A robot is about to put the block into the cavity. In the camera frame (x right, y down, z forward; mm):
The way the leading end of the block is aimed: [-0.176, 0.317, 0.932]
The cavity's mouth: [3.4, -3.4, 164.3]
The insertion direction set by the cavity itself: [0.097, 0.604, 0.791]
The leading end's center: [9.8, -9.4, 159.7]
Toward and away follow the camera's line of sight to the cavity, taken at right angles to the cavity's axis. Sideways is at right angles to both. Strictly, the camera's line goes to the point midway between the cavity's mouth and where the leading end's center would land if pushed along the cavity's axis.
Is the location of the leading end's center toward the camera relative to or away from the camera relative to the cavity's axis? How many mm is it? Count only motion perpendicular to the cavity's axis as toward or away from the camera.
away, 1.6 mm

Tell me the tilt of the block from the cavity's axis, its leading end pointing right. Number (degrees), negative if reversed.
-14

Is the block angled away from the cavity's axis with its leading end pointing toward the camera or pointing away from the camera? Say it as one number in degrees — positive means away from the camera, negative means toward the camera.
20

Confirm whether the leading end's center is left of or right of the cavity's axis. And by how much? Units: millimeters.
right, 7.2 mm
